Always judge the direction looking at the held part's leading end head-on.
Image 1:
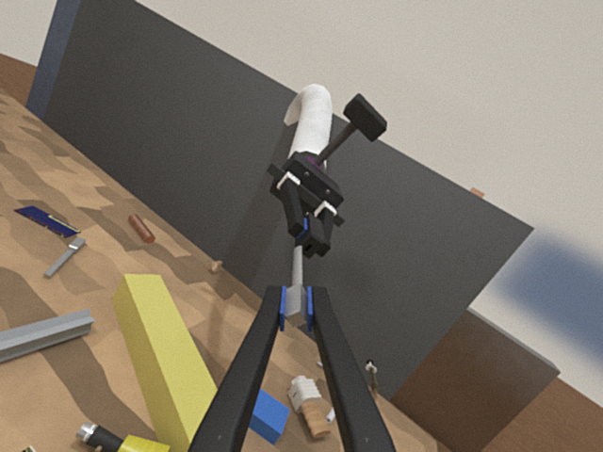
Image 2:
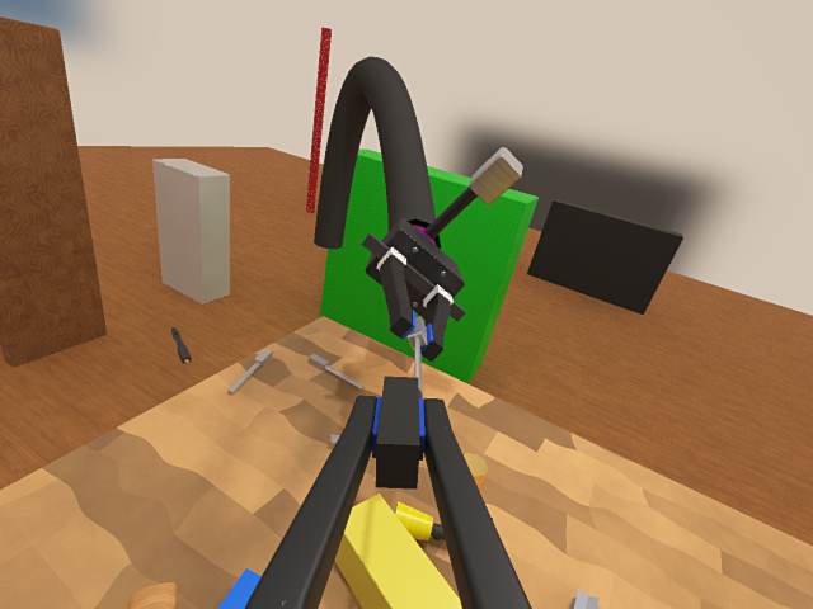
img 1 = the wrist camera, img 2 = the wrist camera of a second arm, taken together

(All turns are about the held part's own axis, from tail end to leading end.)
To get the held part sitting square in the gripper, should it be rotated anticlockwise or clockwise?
anticlockwise

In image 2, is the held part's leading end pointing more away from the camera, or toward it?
toward

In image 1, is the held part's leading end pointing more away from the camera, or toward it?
away
